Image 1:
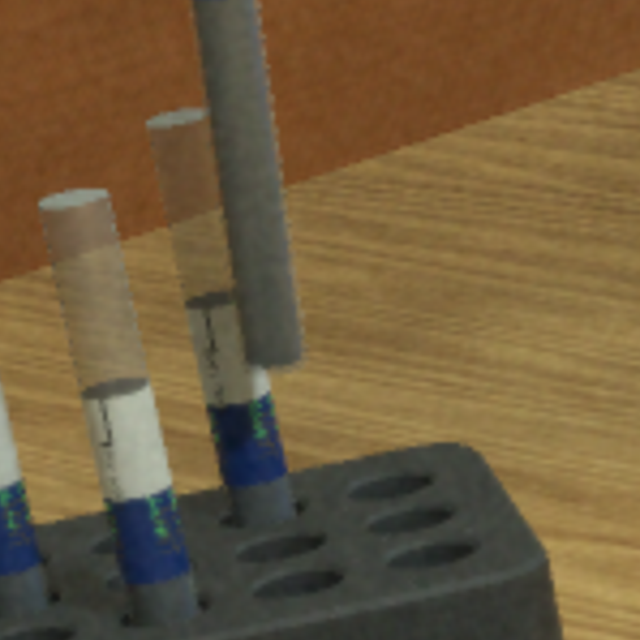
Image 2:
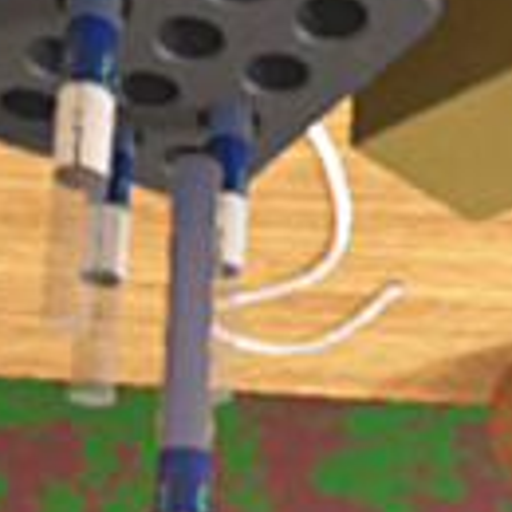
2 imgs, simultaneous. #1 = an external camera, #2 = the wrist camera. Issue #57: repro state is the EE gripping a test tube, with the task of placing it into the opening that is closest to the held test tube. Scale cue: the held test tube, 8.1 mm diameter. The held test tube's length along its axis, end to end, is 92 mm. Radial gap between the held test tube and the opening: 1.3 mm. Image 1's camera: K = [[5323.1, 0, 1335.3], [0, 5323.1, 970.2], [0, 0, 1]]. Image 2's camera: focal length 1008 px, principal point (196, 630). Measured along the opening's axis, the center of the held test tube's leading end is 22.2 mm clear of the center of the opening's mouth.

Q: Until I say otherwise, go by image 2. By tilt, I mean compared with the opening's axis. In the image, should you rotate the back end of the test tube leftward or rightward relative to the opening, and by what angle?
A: Leftward, 2°

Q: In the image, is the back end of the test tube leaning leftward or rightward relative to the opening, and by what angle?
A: Rightward, 2°

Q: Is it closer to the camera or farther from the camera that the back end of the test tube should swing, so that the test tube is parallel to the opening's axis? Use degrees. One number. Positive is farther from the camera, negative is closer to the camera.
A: 3

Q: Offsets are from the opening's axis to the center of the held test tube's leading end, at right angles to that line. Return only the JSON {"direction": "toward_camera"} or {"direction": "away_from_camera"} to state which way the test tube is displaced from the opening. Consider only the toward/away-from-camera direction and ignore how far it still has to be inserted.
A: {"direction": "toward_camera"}

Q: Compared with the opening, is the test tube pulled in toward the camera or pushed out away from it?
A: Pulled in

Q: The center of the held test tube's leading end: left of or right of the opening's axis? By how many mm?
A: 2.5 mm right

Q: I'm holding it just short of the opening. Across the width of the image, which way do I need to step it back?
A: To the left.
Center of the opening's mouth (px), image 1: (279, 545)
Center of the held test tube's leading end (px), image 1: (275, 367)
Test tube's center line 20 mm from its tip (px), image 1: (252, 205)
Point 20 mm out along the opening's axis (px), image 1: (246, 389)
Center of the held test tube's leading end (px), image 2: (195, 167)
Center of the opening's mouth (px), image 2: (189, 41)
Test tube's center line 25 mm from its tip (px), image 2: (189, 321)
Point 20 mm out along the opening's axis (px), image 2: (180, 162)
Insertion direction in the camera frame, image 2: [0.07, -1.00, 0.07]
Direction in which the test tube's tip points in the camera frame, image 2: [0.04, -0.99, 0.12]
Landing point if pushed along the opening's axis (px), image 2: (205, 30)
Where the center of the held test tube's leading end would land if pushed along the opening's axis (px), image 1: (311, 541)
